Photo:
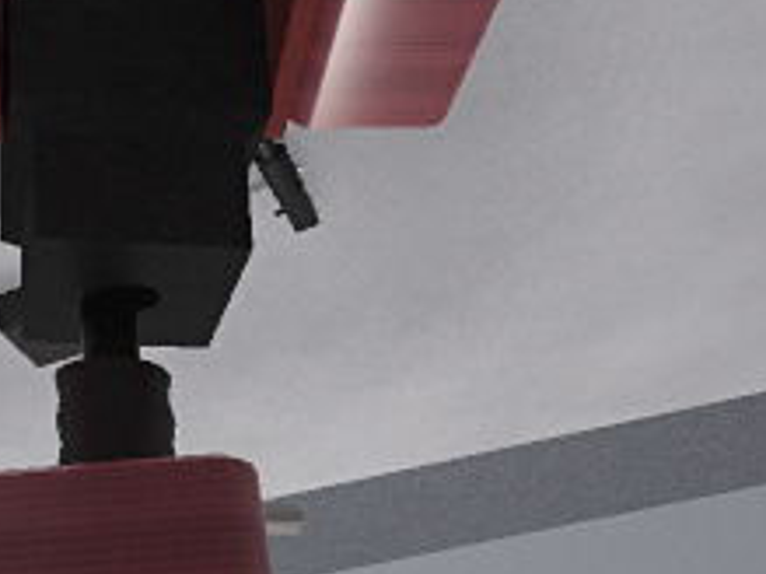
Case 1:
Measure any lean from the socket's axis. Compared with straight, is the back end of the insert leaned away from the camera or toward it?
Toward the camera

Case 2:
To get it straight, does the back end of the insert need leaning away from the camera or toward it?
Away from the camera

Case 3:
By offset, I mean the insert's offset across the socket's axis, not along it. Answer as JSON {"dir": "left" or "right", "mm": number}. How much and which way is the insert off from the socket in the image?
{"dir": "left", "mm": 1}

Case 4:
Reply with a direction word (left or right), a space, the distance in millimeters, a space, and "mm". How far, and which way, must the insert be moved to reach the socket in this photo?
right 1 mm
